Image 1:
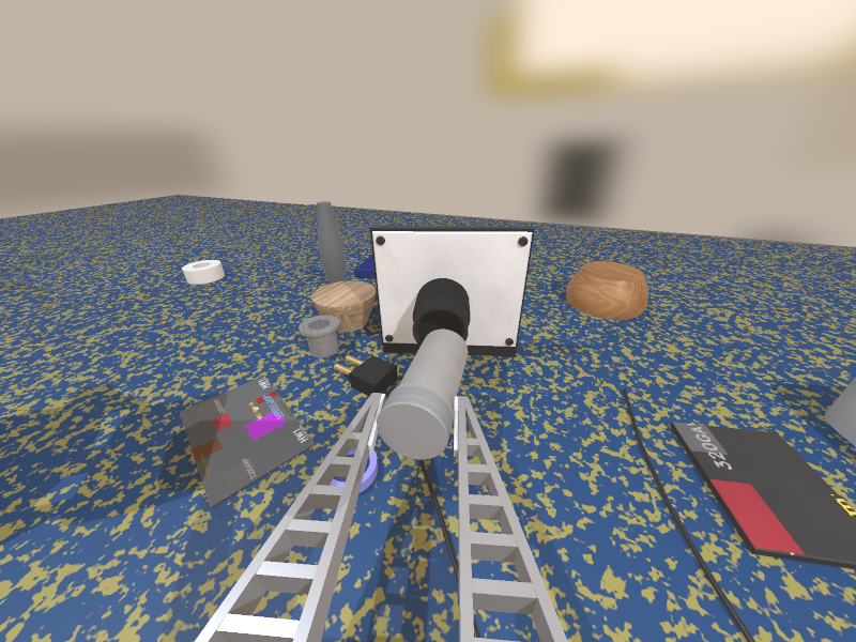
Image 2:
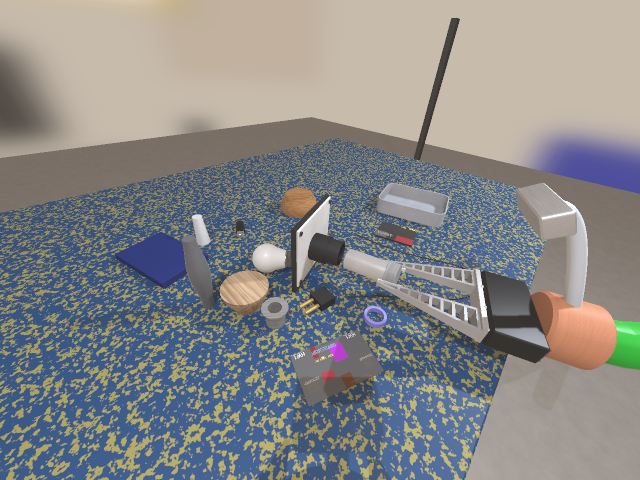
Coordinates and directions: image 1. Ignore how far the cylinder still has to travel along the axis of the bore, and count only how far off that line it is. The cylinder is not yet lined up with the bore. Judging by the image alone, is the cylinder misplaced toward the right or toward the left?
Toward the right
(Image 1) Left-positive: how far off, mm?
-3.9 mm
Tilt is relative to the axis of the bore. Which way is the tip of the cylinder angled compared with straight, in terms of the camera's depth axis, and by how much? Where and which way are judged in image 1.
Away from the camera, 3°
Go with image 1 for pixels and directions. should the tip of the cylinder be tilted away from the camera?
no
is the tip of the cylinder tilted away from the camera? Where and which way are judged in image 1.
yes
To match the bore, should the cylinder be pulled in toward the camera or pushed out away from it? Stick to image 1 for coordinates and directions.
Pulled in
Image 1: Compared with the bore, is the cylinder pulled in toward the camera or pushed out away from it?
Pushed out
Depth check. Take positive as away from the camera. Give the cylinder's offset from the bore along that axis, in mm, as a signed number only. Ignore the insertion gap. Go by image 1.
+6.6
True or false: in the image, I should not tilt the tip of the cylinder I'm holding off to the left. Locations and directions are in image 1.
False
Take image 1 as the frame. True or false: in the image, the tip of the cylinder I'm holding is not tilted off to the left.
True
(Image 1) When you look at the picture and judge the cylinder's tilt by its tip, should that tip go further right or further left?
The tip should go further left.
